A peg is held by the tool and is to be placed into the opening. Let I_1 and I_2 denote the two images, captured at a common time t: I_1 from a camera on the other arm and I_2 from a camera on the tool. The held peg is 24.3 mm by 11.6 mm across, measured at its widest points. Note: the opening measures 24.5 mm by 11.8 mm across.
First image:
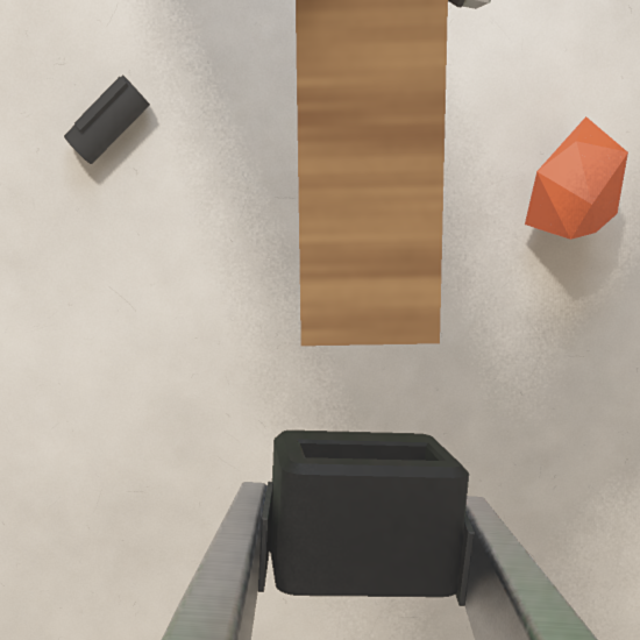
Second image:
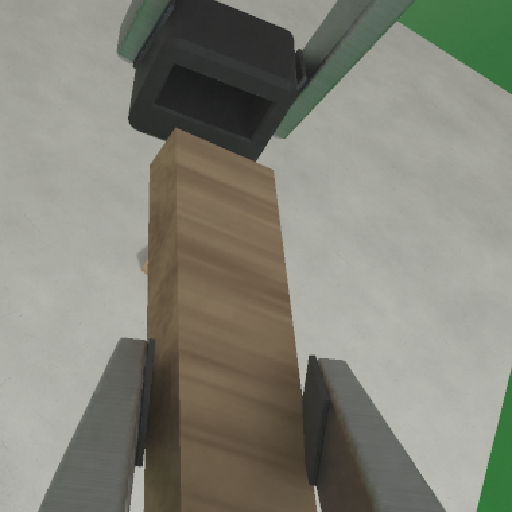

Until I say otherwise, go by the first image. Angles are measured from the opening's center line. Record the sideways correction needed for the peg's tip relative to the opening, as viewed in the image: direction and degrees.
Left, 4°
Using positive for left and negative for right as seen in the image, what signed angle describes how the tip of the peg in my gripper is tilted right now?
-4°
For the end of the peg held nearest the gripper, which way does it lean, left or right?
left
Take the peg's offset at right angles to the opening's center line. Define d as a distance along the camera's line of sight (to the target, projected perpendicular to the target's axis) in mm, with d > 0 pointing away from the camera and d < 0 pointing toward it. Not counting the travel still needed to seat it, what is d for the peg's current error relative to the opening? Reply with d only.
2
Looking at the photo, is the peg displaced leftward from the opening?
Yes
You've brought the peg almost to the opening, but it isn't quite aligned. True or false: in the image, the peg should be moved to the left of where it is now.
False
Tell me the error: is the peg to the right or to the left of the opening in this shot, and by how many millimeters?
To the left, 2 millimeters
